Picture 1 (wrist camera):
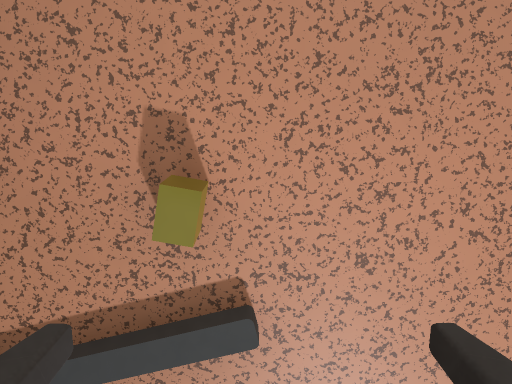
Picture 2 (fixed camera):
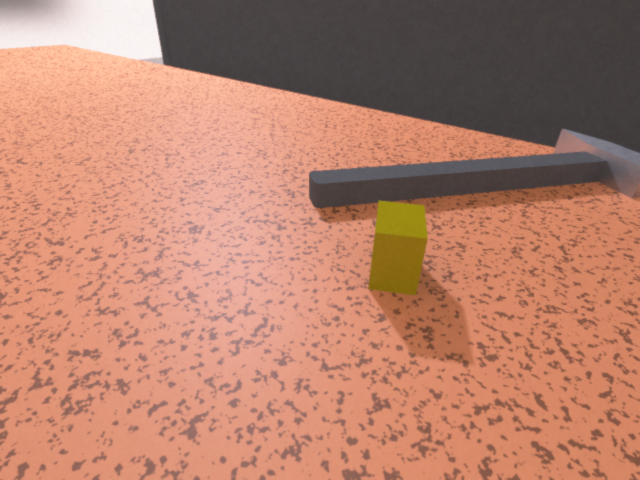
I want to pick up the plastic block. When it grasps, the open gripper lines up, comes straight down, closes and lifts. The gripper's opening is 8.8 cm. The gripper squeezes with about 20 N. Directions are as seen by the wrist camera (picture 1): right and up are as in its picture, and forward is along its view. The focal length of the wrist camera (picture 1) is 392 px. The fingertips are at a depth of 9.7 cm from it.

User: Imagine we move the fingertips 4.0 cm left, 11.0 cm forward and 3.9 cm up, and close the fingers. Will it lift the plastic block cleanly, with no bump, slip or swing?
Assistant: Yes
